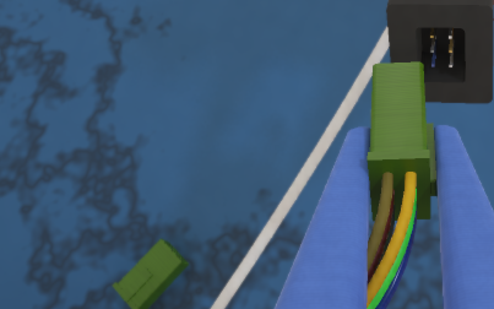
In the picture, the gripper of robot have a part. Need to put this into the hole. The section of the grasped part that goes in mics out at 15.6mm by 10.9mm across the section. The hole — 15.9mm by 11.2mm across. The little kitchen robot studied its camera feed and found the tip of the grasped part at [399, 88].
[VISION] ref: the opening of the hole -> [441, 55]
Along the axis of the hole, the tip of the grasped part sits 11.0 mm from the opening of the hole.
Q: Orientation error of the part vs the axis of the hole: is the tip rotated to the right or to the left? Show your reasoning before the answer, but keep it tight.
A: Tip at [399, 88]
20 mm back along its center line: [399, 159]
If it were straight, that would be at [387, 156]
The difference has a component of 12.2 px to the right
At about 5.09 px/mm, that's 12.2 / 5.09 = 2.4 mm
Its rear end leans asin(2.4 / 20) = 7° that way, so its tip points to the left
Answer: left
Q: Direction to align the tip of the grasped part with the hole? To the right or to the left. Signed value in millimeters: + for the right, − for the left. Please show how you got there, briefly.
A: Tip at [399, 88], hole at [441, 55]
Gap along the axis ≈ 11.0 mm
Pushed straight in, it lands at [404, 57]
Its miss has a component of 36.0 px to the left
Scale that way ≈ 4.35 px/mm
Offset = 36.0 / 4.35 = 8.3 mm
Answer: 8.3
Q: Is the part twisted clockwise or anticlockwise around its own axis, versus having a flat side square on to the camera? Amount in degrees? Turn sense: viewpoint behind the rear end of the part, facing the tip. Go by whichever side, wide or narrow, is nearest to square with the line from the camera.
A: 2° anticlockwise
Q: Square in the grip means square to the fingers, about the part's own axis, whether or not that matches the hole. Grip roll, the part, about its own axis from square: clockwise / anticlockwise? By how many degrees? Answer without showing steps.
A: 1° anticlockwise
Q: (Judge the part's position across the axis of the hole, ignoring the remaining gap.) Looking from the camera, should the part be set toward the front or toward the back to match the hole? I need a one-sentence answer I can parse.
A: It should be set toward the front.
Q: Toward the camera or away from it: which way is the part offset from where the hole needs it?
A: Away
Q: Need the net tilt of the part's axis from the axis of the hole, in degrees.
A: 7
